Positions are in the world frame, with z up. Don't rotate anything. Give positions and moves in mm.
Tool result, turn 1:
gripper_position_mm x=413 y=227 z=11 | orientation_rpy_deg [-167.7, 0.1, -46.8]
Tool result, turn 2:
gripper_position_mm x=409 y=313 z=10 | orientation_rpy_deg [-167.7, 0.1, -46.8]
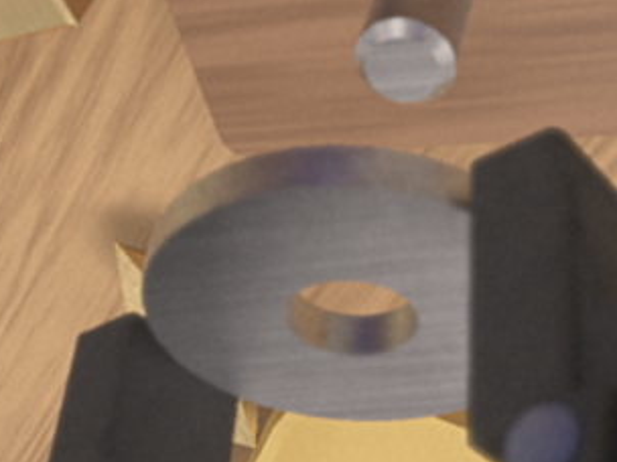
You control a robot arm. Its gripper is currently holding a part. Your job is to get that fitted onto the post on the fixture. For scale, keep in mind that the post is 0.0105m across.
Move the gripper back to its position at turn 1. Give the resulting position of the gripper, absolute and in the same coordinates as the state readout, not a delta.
x=413 y=227 z=11
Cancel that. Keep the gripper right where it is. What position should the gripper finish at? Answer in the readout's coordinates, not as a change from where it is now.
x=409 y=313 z=10
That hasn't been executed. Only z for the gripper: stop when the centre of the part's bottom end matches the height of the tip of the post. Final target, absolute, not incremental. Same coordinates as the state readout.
x=409 y=313 z=-21
